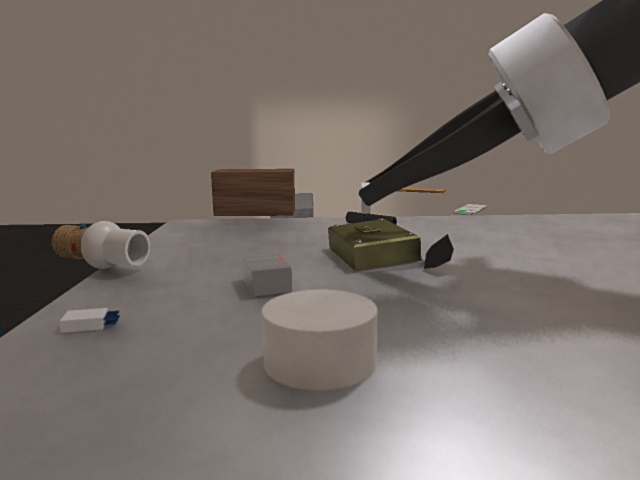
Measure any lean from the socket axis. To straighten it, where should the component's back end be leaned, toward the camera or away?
It should be leaned away from the camera.
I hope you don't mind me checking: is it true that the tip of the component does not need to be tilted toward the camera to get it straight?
No
